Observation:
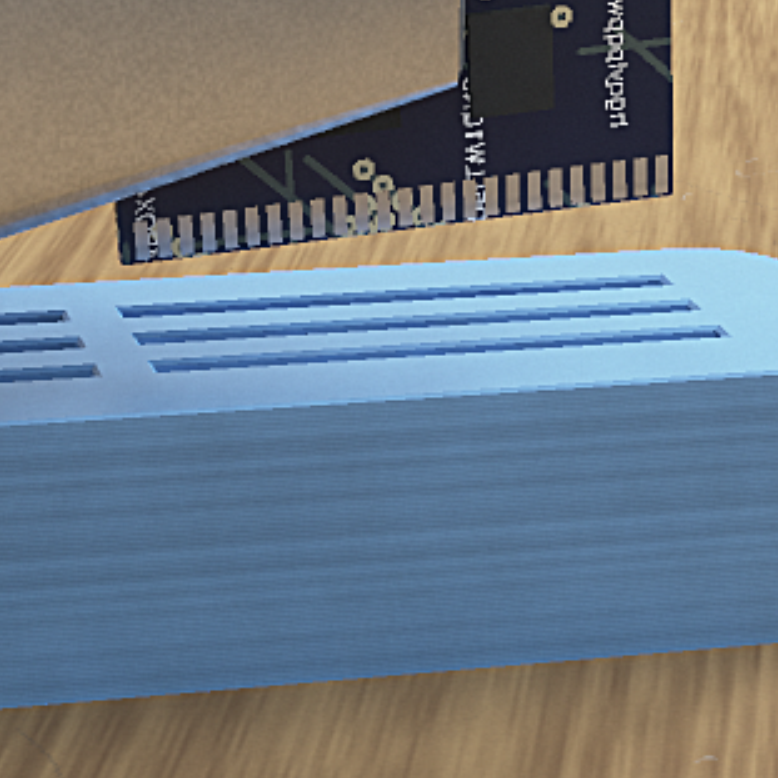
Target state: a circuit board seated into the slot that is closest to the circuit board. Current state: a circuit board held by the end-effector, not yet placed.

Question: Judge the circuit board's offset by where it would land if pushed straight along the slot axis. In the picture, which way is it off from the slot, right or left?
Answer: left

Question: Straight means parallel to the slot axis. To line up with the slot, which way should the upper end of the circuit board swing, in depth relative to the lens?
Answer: Away from the lens

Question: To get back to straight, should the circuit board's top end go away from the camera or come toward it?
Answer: Away

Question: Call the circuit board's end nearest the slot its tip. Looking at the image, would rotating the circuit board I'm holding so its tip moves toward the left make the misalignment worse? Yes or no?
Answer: No

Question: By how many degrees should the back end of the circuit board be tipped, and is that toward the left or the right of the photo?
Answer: 3.5°, toward the right.

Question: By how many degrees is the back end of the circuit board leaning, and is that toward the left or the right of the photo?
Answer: 3.5°, toward the left.
